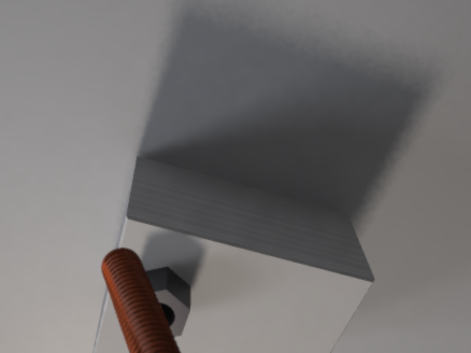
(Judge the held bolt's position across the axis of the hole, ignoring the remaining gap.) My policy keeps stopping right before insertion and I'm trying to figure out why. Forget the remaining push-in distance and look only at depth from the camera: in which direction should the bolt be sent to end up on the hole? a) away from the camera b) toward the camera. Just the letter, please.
a

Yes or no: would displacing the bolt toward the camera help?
No

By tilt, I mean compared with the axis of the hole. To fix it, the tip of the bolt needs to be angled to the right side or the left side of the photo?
It needs to be angled to the right side.

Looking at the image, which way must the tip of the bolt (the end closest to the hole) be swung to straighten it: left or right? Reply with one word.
right

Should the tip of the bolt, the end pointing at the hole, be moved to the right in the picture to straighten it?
Yes

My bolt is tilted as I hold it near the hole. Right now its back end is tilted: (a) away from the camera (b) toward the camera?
b

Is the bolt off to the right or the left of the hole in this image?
The left

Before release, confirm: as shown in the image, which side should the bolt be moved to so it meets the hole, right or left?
Right

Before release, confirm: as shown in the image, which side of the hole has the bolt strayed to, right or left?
Left
